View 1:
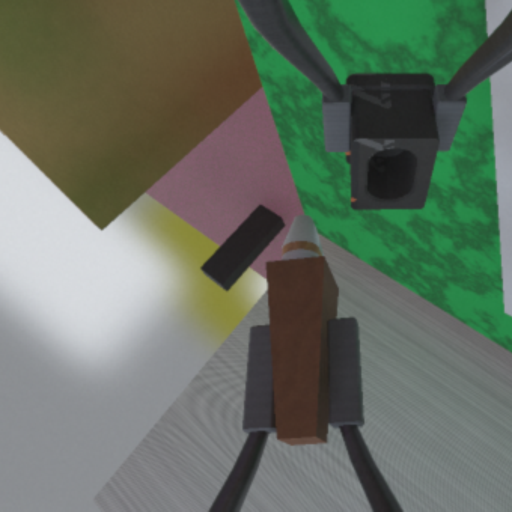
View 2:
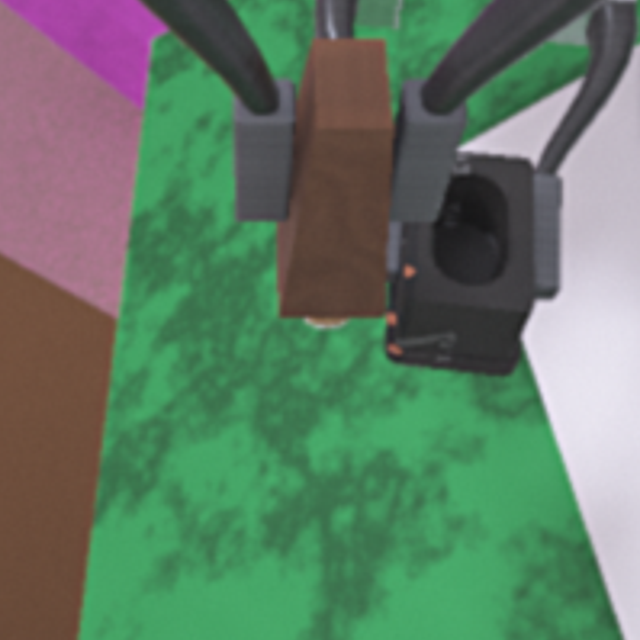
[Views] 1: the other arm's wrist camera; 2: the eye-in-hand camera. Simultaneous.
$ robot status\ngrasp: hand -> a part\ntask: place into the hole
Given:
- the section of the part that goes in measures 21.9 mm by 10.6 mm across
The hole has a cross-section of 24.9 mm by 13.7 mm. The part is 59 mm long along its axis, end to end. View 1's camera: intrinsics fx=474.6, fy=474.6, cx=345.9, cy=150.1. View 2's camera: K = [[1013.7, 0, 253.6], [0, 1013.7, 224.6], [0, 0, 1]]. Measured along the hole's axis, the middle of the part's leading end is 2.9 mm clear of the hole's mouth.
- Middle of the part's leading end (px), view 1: (305, 223)
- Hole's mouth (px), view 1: (391, 177)
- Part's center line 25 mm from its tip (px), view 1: (304, 301)
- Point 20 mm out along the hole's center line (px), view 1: (396, 239)
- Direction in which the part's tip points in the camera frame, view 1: [-0.04, -0.80, 0.60]
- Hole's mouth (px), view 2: (471, 225)
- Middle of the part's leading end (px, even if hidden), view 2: (320, 296)
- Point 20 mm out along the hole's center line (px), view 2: (490, 159)
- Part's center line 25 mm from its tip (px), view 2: (331, 222)
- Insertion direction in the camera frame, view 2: [0.02, 0.55, 0.84]
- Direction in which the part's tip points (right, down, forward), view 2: [-0.01, 0.51, 0.86]
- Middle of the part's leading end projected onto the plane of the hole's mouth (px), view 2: (319, 304)
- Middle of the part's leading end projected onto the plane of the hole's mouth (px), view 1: (305, 215)

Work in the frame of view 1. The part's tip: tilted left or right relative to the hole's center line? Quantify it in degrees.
2 degrees left

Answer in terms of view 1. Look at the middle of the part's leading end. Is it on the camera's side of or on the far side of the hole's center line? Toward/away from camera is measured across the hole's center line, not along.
Far side

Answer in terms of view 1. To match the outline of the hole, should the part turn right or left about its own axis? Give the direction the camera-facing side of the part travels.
Right

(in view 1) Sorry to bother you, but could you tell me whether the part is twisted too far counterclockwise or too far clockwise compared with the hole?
Counterclockwise

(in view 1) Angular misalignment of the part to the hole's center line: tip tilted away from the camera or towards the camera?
Towards

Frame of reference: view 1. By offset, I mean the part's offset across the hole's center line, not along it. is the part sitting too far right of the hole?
no

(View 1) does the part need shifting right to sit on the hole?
yes

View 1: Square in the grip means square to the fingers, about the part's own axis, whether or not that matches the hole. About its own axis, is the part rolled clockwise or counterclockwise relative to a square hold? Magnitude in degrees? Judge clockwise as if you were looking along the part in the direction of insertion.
0 degrees
